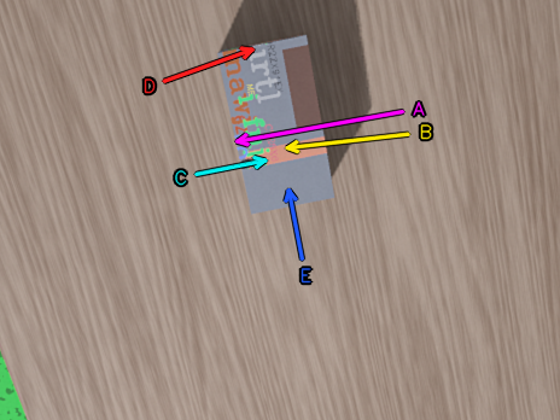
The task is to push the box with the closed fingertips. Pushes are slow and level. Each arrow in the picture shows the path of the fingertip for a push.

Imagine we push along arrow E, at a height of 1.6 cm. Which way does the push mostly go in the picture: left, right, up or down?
up

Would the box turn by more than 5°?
No.
